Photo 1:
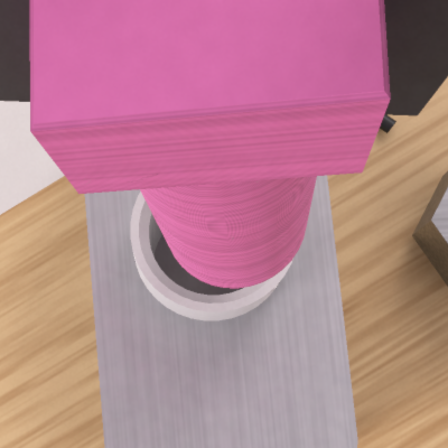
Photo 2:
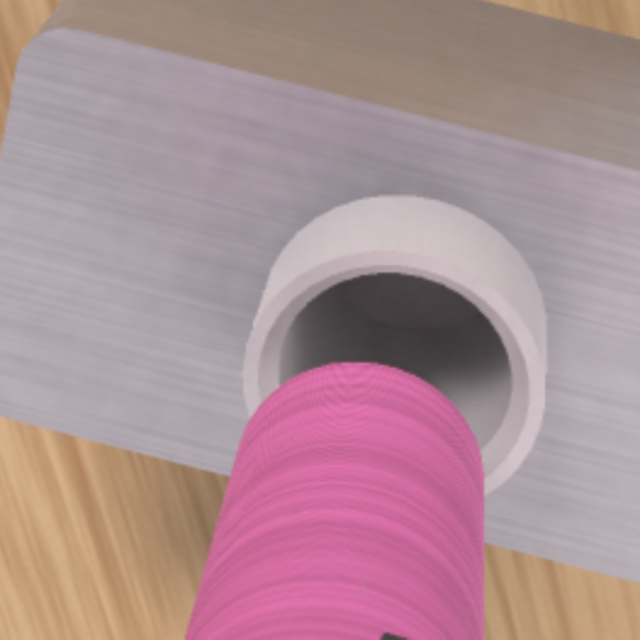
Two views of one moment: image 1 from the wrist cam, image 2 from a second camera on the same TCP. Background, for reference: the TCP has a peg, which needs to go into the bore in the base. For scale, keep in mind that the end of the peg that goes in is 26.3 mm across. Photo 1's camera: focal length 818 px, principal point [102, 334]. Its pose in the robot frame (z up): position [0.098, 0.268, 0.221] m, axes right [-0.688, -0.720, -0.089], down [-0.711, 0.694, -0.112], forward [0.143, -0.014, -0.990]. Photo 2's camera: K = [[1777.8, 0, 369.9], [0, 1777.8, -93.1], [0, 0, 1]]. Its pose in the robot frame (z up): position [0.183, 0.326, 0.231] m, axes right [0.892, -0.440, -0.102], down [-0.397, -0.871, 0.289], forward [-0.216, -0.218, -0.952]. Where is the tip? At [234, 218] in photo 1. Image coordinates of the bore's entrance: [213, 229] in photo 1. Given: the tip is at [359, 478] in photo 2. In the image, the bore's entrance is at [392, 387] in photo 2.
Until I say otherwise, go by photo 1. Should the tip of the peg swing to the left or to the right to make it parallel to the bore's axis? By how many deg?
6.0° left

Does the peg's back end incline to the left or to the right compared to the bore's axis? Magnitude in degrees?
6.0° left

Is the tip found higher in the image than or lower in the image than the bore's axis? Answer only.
lower

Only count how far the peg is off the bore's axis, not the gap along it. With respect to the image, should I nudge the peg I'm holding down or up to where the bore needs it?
up
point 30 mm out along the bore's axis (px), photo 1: [222, 185]
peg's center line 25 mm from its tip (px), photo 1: [228, 178]
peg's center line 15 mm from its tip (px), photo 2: [348, 557]
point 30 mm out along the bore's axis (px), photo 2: [364, 559]
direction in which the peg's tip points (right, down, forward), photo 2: [0.07, -0.19, 0.98]
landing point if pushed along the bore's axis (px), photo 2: [372, 406]
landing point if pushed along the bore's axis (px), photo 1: [229, 235]

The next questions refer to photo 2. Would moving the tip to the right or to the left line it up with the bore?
right

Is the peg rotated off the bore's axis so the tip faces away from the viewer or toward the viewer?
away

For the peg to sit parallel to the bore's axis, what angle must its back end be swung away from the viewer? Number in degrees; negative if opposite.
+5.9
